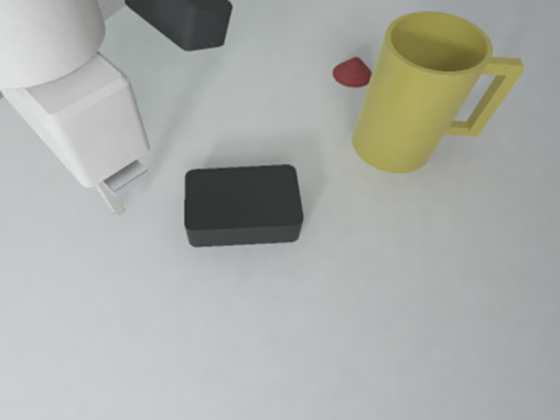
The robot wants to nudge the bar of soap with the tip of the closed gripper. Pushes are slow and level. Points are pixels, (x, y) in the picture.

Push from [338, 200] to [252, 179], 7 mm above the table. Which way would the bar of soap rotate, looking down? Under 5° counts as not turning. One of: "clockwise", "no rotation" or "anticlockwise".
anticlockwise
